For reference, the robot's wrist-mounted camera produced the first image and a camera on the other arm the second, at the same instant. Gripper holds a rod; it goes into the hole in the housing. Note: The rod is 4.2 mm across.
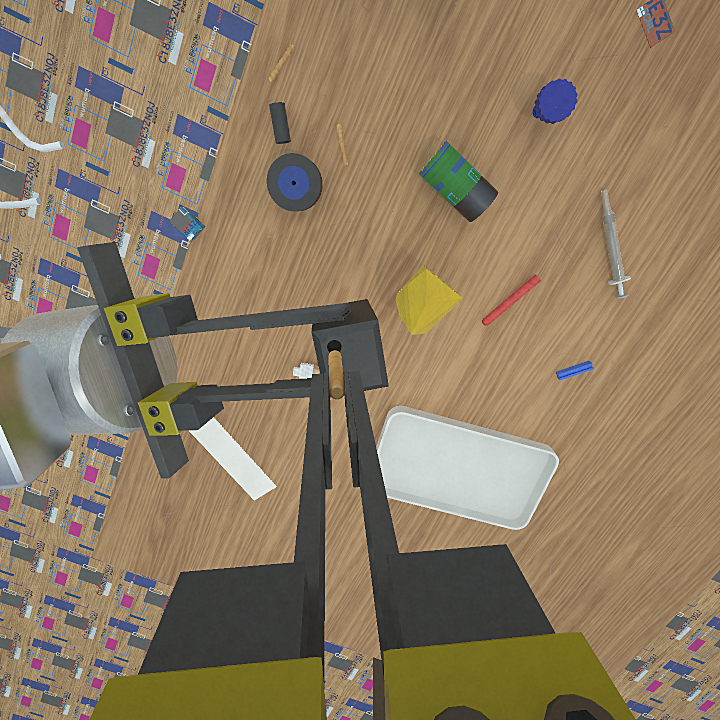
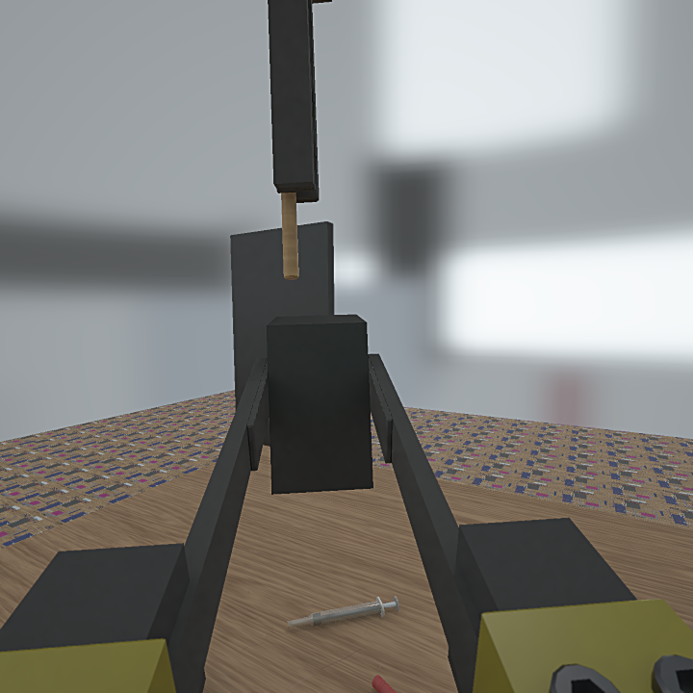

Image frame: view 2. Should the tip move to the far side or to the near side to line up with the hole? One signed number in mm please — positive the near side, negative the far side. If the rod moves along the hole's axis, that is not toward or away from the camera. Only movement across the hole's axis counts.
0.0

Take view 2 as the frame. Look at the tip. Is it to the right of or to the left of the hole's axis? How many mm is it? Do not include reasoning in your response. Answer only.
0.0 mm

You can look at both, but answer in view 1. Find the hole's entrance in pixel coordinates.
(334, 347)

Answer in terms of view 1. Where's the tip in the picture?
(334, 356)

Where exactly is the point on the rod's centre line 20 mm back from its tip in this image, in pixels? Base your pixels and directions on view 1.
(336, 376)

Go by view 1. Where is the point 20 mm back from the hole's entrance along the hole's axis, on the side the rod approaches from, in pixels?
(335, 364)

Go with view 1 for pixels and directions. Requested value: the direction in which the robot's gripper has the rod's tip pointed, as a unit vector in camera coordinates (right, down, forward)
[-0.07, -0.30, 0.95]

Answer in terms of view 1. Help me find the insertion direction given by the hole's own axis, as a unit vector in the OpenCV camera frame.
[-0.07, -0.30, 0.95]

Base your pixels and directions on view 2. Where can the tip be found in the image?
(291, 278)

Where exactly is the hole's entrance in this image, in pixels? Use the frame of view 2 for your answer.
(292, 317)

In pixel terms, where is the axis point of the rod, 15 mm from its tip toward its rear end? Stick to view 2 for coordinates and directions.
(289, 225)

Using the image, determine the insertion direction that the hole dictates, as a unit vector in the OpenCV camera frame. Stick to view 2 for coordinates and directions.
[0.04, 1.00, -0.03]

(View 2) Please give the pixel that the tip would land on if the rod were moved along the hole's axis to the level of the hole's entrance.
(292, 317)

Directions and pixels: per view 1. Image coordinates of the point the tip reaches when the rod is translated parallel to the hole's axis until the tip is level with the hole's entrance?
(334, 347)
